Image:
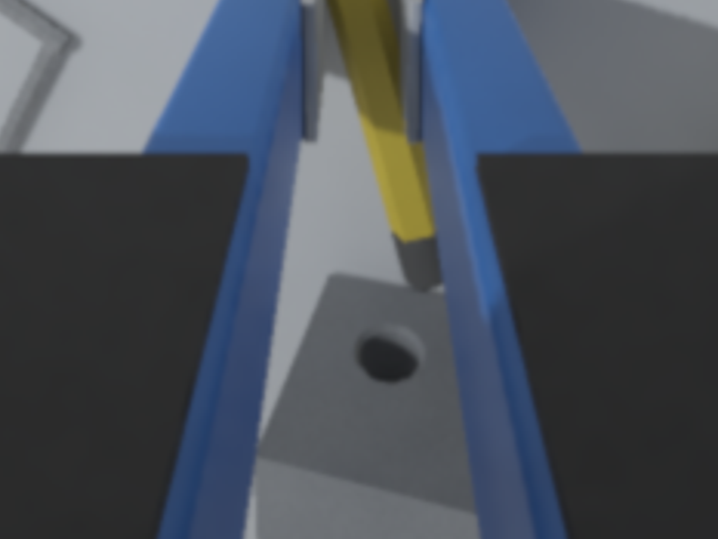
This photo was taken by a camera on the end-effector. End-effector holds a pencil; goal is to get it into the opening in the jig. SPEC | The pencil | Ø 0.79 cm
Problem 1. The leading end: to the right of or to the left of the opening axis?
Right
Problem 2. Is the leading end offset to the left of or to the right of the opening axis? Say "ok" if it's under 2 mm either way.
Right
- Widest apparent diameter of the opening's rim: 61 px
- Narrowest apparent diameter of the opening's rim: 50 px
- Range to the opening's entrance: 13.2 cm
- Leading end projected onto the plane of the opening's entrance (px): (429, 322)
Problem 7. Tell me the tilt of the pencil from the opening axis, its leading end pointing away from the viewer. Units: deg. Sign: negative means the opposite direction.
-2
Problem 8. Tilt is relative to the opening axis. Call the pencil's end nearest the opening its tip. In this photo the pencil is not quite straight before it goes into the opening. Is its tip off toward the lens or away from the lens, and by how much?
Toward the lens, 2°
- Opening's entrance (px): (389, 352)
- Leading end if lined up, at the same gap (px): (390, 302)
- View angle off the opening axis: 45°
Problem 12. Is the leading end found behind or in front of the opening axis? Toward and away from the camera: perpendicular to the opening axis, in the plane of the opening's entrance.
Behind
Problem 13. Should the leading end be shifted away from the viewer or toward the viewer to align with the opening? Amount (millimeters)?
Toward, 5.9 mm
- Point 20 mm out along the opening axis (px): (391, 230)
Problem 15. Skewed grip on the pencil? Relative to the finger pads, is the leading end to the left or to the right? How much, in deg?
Right, 14°
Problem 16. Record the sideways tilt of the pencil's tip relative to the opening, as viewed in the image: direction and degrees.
Right, 15°
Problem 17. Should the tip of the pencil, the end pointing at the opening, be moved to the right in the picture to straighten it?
No
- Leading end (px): (431, 274)
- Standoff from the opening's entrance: 8.4 mm
